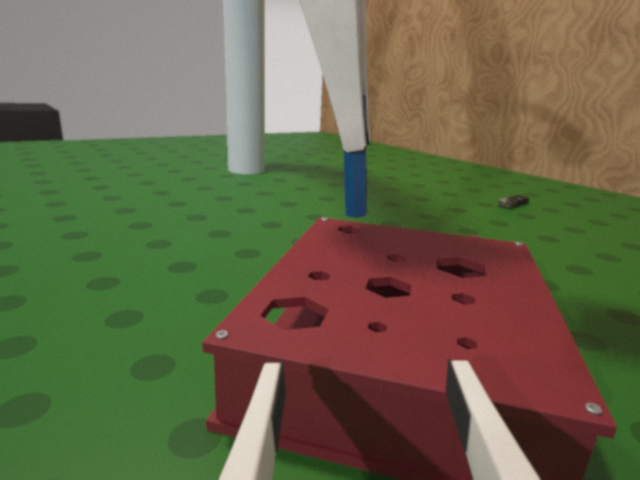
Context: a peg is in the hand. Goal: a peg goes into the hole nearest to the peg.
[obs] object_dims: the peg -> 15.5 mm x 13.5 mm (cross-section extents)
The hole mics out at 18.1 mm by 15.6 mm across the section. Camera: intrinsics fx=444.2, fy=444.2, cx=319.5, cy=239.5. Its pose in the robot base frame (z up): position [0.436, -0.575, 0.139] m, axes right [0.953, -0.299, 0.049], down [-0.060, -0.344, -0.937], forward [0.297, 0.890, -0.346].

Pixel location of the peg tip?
(356,214)
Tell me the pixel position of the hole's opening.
(349,229)
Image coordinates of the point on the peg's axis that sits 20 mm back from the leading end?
(355,185)
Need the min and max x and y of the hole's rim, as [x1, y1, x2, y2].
[337, 225, 361, 233]
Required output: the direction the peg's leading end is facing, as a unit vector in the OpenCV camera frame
[0.05, 0.95, 0.32]
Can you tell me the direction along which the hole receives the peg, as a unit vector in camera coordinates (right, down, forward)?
[-0.05, 0.94, 0.35]
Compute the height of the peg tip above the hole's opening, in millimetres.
11
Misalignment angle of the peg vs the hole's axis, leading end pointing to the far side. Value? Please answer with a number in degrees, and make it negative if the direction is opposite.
-1
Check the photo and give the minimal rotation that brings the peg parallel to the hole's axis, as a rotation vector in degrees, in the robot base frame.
[3, 5, 0]
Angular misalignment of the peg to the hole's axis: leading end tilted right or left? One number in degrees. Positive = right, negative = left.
6
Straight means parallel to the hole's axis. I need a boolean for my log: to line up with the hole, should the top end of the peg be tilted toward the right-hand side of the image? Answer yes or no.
yes
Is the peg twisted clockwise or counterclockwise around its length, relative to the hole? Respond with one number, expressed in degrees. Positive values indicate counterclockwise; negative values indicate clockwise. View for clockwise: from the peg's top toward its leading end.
1
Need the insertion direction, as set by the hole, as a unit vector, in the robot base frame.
[0.00, 0.00, -1.00]
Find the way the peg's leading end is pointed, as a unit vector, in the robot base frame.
[0.08, -0.05, -1.00]
